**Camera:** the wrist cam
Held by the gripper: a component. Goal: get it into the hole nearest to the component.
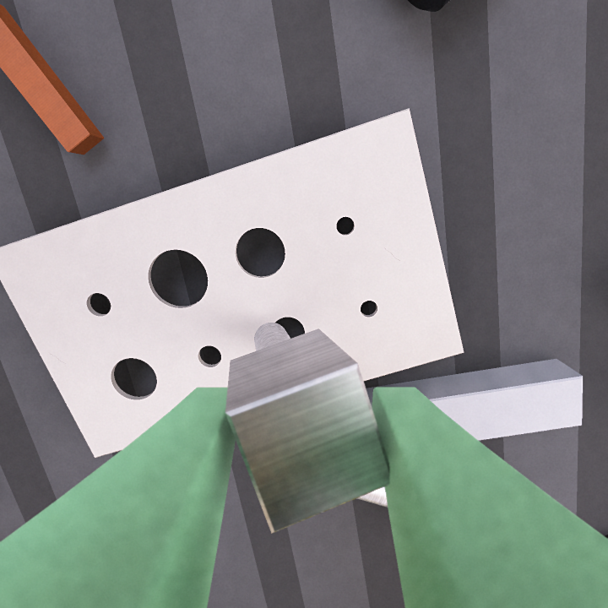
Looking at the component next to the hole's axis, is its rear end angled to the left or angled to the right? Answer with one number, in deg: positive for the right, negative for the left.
7
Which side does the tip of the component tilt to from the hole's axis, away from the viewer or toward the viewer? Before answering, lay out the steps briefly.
Tip at [271, 338]
50 mm back along its center line: [292, 392]
If it were straight, that would be at [248, 431]
The difference has a component of 42.9 px toward the viewer
At about 4.83 px/mm, that's 42.9 / 4.83 = 8.9 mm
Its rear end leans asin(8.9 / 50) = 10° that way, so its tip points away from the viewer
=> away
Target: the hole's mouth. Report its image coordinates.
[287, 333]
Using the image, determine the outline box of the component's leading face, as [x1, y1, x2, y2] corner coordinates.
[254, 322, 287, 355]
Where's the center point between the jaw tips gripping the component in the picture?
[306, 398]
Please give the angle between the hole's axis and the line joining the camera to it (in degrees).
19 deg
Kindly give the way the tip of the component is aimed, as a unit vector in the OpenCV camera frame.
[-0.16, -0.12, 0.98]
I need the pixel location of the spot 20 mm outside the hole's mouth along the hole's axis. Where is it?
[284, 357]
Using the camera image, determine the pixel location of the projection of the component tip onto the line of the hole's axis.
[287, 340]
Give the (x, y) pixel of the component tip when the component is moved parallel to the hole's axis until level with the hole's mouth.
[272, 332]
